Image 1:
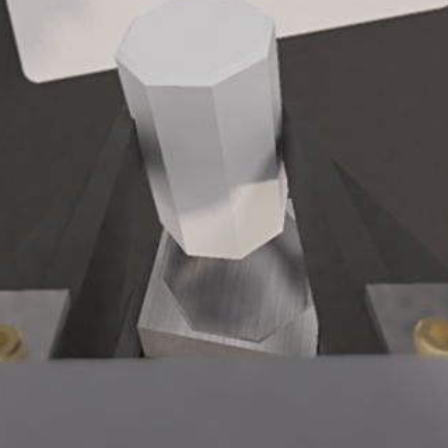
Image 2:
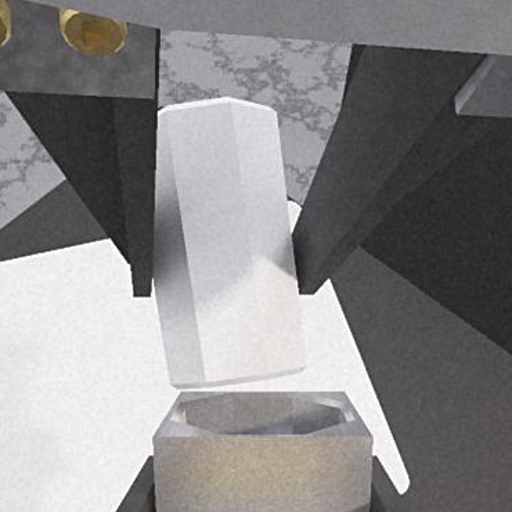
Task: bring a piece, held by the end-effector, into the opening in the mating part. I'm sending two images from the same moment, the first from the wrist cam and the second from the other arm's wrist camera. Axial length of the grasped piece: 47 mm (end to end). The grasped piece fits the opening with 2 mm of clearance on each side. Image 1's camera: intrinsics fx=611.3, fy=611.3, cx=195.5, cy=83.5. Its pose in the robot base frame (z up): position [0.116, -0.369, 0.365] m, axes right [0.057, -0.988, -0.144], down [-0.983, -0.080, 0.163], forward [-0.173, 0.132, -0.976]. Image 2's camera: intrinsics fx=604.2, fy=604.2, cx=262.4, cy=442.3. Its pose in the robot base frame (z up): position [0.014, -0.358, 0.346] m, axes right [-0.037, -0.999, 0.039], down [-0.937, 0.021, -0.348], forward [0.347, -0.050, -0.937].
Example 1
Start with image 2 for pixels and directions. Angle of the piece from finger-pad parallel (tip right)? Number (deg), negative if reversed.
6

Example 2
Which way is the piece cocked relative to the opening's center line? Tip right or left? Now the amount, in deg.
right, 8°

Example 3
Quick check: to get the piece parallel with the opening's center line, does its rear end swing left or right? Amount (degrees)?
right, 8°

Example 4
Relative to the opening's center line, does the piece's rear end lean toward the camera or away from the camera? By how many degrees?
away, 7°

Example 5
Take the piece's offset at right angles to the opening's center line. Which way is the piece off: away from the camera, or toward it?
away

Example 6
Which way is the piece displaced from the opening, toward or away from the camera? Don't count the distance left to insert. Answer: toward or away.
away
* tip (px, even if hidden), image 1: (225, 209)
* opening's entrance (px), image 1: (238, 261)
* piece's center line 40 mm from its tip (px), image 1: (199, 62)
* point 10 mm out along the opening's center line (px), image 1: (239, 237)
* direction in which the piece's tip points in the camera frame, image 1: [0.14, 0.78, 0.62]
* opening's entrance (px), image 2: (262, 410)
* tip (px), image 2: (240, 379)
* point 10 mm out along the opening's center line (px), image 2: (262, 355)
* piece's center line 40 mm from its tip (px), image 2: (209, 164)
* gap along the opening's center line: 4 mm
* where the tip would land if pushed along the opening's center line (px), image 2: (240, 399)
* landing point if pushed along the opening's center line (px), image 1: (225, 219)

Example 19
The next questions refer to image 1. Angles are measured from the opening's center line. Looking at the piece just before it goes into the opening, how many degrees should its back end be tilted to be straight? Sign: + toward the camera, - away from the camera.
+8°

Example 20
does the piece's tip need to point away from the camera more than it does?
yes
